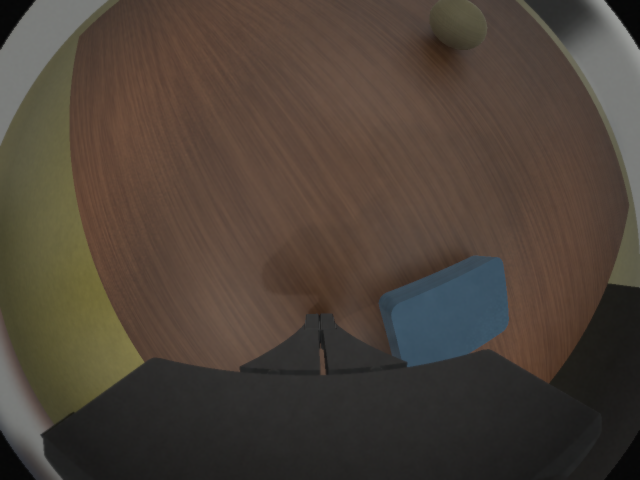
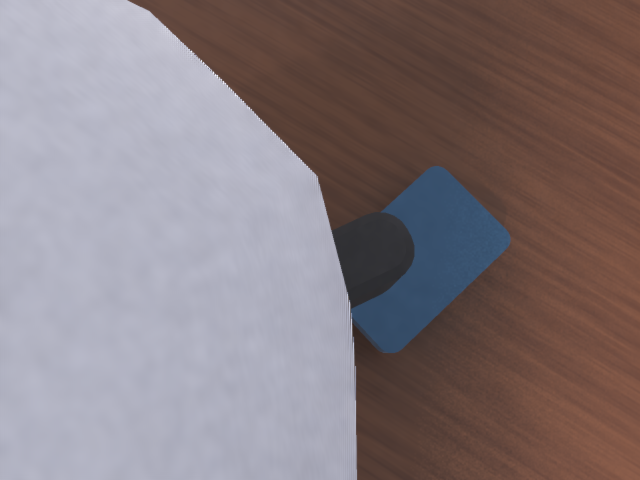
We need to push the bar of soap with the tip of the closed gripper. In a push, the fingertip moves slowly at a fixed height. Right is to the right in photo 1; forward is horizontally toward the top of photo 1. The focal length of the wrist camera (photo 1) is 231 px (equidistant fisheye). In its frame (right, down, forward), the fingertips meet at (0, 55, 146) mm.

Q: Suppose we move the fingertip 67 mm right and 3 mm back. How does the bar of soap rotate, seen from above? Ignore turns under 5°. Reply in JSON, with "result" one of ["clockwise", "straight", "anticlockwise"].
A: {"result": "straight"}

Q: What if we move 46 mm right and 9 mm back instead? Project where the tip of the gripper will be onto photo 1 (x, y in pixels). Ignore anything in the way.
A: (386, 332)
